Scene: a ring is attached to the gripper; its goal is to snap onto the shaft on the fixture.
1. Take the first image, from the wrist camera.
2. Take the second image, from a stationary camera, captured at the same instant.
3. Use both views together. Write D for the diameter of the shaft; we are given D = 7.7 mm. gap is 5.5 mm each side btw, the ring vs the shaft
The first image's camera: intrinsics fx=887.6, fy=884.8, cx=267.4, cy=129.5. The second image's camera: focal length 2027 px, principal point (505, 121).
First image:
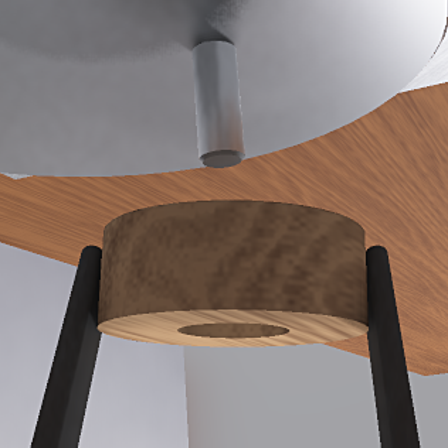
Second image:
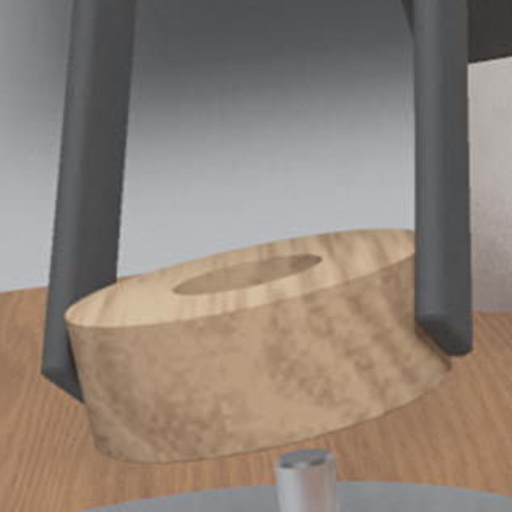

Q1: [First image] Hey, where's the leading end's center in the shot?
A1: (235, 234)
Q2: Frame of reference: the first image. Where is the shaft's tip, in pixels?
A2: (222, 161)
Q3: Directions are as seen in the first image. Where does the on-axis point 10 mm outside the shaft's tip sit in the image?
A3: (226, 219)
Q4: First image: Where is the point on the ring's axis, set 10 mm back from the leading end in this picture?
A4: (234, 292)
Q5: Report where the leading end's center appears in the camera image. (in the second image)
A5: (274, 402)
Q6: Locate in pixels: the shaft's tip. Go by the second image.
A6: (303, 455)
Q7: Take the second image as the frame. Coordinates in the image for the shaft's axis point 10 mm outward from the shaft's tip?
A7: (294, 380)
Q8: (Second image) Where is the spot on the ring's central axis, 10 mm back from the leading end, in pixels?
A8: (258, 324)
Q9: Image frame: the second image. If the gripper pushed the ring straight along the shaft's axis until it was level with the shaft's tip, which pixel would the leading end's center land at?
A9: (284, 480)
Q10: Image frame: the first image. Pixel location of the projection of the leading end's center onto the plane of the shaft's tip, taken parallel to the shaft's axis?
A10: (230, 180)
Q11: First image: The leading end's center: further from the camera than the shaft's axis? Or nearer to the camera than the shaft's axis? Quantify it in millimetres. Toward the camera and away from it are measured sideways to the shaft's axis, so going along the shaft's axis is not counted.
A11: Further, 10.5 mm
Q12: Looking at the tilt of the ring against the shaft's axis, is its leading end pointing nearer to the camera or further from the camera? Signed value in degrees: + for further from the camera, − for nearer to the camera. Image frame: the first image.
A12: -1
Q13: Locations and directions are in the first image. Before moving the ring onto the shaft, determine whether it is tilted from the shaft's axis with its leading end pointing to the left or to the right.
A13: Right
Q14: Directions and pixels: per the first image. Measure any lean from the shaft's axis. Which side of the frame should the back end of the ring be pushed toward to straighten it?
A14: Right
